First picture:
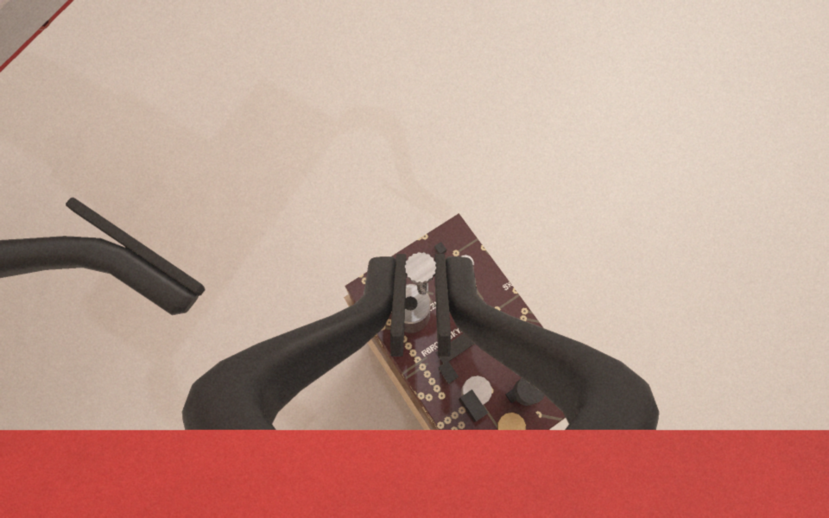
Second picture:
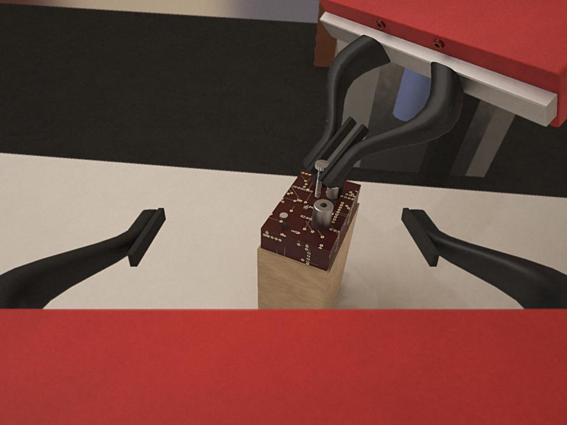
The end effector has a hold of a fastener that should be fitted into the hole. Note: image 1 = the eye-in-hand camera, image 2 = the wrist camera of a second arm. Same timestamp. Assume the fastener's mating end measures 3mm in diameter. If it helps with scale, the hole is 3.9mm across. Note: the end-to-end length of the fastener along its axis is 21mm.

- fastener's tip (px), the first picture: (422, 289)
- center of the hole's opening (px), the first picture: (410, 303)
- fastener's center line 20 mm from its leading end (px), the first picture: (420, 268)
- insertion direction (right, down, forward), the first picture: [0.00, 0.29, 0.96]
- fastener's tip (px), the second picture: (317, 195)
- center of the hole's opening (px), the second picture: (323, 205)
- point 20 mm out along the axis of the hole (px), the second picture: (328, 175)
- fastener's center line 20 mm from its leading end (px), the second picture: (322, 165)
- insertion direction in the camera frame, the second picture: [-0.04, 0.75, 0.66]
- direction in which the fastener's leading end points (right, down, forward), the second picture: [-0.05, 0.73, 0.68]
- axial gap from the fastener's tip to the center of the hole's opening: 5.2 mm
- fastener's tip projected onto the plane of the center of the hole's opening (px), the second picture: (316, 203)
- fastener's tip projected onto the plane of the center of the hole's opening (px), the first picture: (422, 294)
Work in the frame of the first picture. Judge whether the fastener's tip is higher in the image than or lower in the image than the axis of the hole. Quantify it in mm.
higher, 2.5 mm
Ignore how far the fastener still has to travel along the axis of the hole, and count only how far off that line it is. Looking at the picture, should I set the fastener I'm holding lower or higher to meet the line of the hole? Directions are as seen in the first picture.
lower
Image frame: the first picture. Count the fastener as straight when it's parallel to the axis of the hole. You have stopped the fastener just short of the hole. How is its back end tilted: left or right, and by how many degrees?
Left, 2°
